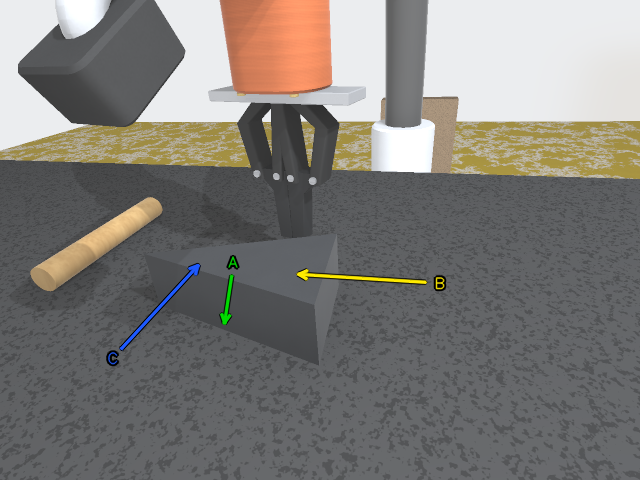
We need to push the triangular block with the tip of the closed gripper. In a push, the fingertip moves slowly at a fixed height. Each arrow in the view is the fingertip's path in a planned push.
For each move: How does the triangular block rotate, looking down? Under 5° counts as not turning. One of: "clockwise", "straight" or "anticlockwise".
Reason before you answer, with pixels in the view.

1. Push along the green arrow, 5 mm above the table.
Center of mass: (266, 288)
Path: (231, 276) to (224, 322)
Looking along the push, its line passes 25 mm right of the center of mass.
Pushing on the right turns it counterclockwise.
Answer: anticlockwise
